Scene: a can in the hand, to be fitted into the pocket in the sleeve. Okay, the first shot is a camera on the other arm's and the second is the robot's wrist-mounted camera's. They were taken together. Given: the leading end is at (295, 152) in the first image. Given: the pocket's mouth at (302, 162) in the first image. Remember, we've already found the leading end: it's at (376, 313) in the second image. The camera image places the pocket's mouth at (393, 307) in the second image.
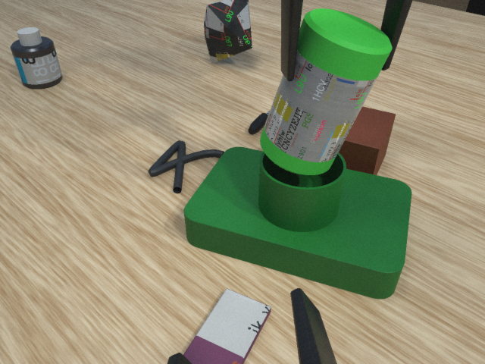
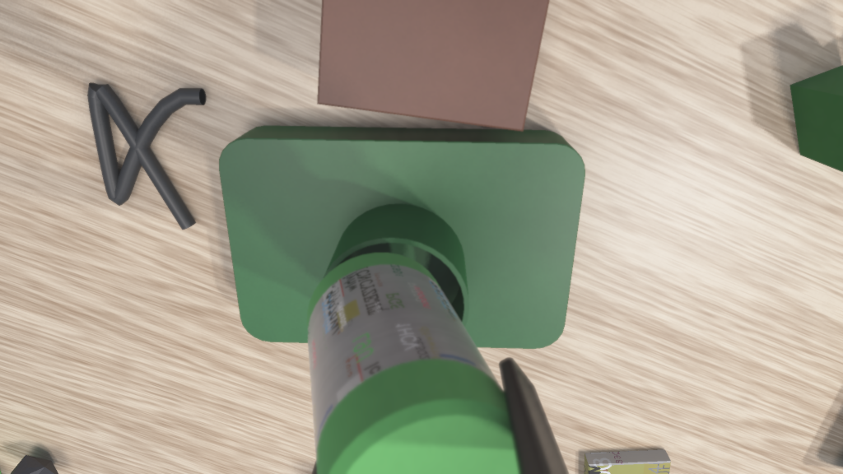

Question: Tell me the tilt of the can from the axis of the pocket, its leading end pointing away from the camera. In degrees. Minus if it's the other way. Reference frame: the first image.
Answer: 1
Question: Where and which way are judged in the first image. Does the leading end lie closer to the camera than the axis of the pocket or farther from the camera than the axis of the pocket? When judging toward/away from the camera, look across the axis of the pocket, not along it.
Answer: farther
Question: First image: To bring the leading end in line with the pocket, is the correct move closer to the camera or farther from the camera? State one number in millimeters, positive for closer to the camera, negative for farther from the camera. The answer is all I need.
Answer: 2
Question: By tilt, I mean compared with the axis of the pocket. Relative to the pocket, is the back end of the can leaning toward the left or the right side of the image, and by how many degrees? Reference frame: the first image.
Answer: Toward the right side, 15 degrees
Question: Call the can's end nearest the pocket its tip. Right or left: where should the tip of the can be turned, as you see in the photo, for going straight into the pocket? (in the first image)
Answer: right
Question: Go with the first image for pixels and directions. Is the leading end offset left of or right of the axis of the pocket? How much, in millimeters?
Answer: left, 5 mm
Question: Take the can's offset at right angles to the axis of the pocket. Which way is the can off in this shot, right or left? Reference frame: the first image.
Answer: It's off to the left.
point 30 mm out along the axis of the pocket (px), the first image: (307, 117)
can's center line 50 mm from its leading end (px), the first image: (328, 76)
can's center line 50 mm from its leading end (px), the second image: (408, 413)
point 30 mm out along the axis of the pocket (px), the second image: (385, 362)
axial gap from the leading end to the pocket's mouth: 5 mm
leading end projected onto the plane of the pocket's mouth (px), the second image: (377, 304)
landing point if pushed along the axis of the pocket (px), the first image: (294, 159)
